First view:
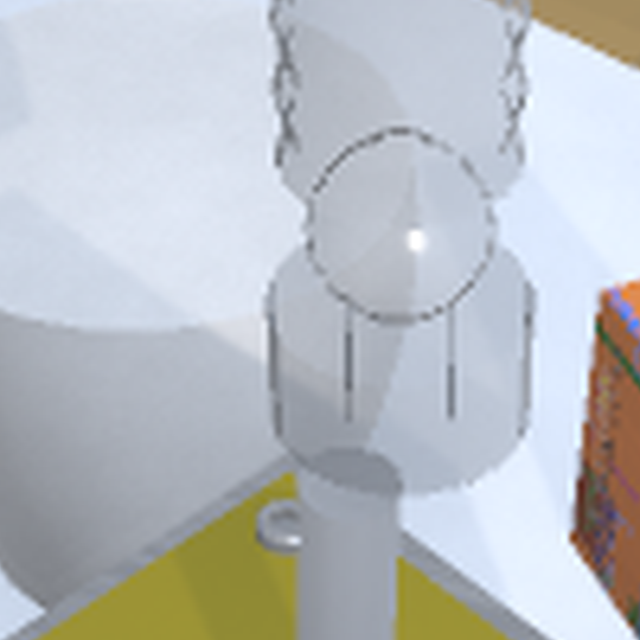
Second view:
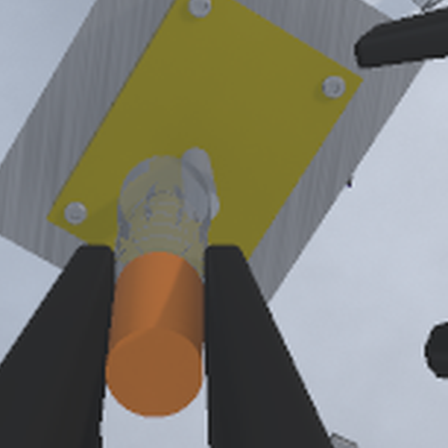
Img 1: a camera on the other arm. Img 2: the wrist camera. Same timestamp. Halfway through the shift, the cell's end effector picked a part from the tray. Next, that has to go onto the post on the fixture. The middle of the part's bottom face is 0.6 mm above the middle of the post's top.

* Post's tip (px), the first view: [350, 483]
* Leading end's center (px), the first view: [400, 409]
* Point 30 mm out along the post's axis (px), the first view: [361, 137]
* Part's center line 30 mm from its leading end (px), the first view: [400, 55]
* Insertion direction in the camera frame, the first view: [-0.01, 0.74, 0.67]
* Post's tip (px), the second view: [201, 205]
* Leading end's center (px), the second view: [165, 198]
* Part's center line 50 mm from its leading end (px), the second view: [158, 302]
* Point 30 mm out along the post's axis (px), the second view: [209, 254]
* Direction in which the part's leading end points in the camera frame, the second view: [0.00, -0.22, 0.98]
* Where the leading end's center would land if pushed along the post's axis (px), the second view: [165, 197]
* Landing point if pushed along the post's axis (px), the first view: [399, 415]
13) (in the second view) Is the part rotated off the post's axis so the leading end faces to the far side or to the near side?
Near side
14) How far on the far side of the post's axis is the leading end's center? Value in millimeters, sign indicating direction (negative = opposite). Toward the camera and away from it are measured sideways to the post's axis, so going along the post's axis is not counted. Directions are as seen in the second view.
-2.2
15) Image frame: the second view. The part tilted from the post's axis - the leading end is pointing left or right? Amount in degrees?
Right, 1°
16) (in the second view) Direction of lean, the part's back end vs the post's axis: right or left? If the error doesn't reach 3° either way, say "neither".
neither
